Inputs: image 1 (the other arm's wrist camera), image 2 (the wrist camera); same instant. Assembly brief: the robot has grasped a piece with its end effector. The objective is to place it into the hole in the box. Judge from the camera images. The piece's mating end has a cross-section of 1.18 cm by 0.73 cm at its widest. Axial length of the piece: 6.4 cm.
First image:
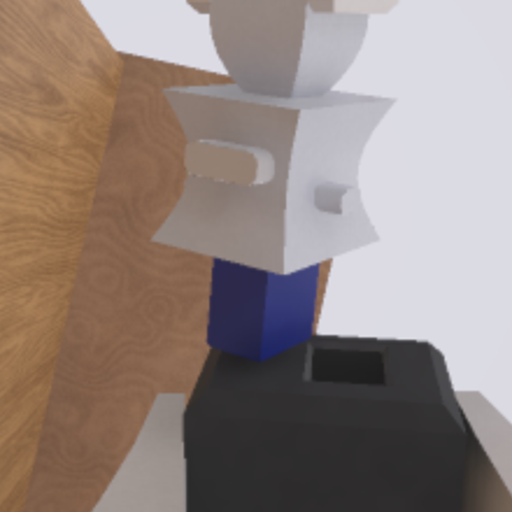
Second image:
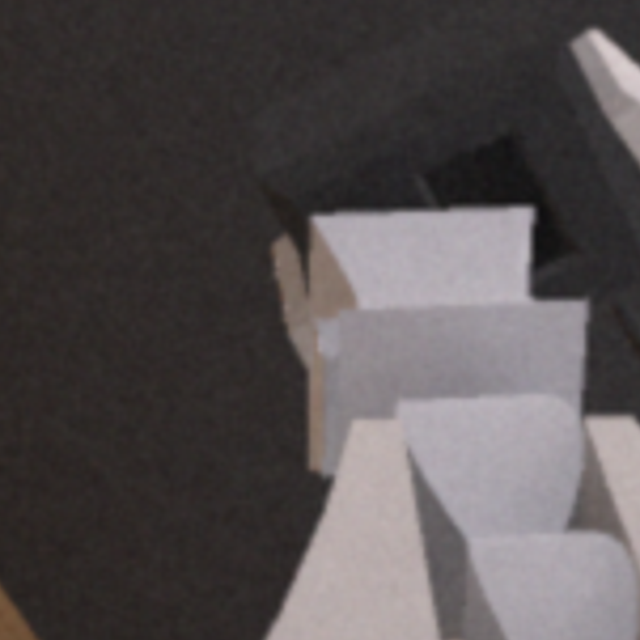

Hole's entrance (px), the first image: (347, 362)
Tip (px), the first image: (260, 342)
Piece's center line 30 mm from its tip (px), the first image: (283, 87)
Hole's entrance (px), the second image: (498, 217)
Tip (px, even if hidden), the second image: (393, 276)
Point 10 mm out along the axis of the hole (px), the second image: (516, 265)
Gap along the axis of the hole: 1.7 mm
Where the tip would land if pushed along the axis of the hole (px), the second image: (391, 268)
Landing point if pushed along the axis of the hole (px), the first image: (259, 356)

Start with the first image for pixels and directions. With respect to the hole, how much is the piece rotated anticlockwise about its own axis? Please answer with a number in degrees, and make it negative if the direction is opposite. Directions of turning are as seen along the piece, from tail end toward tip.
-27

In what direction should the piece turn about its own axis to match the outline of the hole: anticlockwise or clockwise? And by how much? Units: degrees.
Anticlockwise, 27°

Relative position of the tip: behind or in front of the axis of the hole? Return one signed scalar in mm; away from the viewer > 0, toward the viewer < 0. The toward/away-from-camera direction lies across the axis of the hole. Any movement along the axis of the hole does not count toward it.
0.4

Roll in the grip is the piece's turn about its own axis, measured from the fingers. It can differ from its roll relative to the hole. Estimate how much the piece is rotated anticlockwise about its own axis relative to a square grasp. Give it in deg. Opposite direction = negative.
0

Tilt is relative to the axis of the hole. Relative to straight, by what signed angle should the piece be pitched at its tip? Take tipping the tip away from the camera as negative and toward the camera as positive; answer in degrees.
+2°

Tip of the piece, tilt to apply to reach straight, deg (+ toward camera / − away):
2°

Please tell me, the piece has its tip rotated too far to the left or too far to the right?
Too far to the left.

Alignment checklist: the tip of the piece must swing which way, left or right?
right

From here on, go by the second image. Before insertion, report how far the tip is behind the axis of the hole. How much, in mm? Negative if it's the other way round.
1.8

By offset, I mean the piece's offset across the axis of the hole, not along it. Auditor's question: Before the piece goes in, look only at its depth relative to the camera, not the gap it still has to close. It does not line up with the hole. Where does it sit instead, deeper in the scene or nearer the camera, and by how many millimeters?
Deeper in the scene, 1.8 mm
